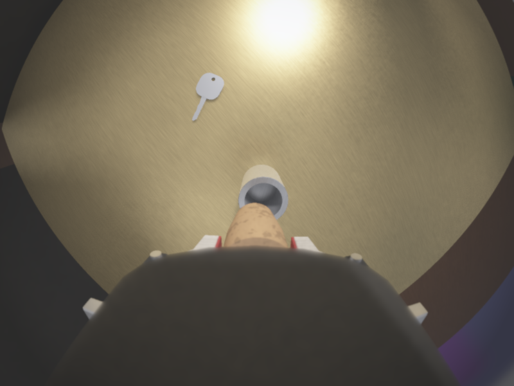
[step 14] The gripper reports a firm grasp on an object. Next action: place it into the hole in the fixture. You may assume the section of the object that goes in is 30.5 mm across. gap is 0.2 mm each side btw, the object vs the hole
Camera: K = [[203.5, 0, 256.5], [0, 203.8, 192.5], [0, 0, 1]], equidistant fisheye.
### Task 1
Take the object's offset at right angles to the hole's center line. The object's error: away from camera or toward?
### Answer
Toward the camera.
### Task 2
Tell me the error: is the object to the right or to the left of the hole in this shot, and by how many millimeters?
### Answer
To the left, 6.9 millimeters
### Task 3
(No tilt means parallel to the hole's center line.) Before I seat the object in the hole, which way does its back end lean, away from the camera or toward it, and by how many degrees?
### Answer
Away from the camera, by 4 degrees.
